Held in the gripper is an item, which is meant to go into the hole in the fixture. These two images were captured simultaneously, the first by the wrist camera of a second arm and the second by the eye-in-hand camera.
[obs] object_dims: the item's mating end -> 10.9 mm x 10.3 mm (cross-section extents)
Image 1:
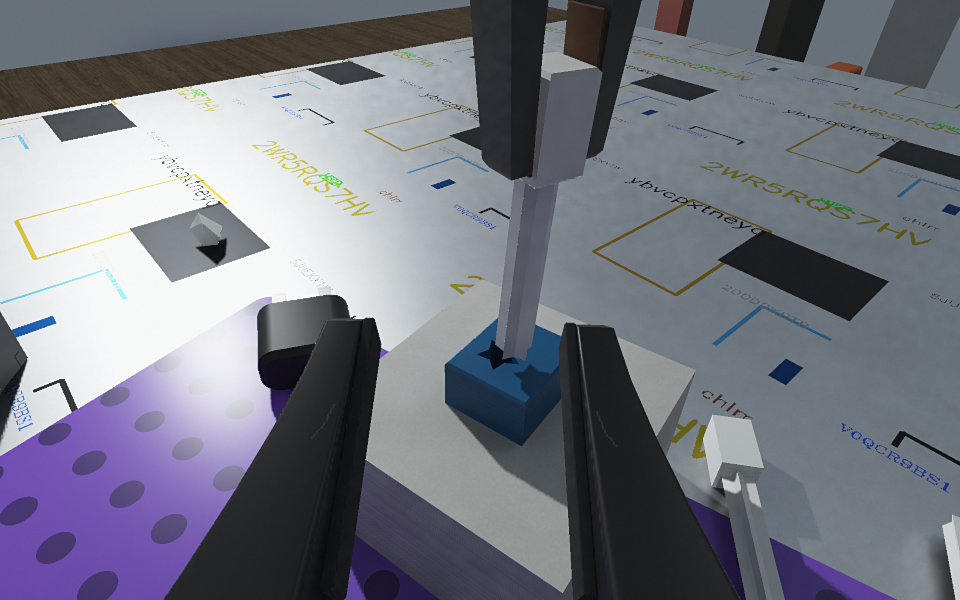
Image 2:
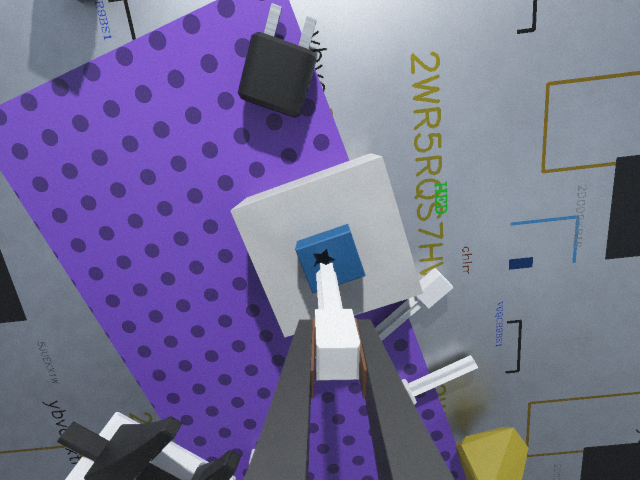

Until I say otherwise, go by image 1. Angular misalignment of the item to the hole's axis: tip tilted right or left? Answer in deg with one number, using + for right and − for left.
-3
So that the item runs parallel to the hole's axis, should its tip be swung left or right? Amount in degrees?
Right, 3°
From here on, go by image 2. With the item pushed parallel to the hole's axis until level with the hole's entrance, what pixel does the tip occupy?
(325, 267)
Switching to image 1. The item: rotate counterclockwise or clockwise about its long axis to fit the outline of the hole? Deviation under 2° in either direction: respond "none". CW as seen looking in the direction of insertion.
Counterclockwise
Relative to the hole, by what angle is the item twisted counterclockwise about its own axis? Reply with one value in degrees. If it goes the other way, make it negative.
-19
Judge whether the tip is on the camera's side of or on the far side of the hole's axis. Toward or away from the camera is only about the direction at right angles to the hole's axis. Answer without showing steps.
Camera's side
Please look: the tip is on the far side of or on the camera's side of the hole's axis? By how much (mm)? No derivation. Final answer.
Camera's side, 2.4 mm
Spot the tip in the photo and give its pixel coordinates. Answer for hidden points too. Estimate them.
(513, 350)
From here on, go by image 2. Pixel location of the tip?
(326, 270)
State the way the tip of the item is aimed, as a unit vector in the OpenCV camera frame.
[-0.03, -0.30, 0.95]
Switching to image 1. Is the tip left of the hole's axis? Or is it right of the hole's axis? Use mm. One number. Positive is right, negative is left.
4.0
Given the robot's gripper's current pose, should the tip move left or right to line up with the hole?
Left
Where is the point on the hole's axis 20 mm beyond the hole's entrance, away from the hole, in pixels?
(502, 302)
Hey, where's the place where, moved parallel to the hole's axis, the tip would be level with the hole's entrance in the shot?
(512, 361)
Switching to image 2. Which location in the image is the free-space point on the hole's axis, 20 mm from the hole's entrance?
(323, 272)
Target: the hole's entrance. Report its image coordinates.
(323, 260)
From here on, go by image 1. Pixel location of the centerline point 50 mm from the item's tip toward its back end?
(535, 197)
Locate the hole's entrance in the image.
(499, 354)
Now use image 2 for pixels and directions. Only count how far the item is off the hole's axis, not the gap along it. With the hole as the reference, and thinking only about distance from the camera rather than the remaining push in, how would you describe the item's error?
Further from the camera than the target
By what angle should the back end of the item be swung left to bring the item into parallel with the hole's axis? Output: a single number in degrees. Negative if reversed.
2
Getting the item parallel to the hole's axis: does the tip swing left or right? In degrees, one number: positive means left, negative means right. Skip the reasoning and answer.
-2
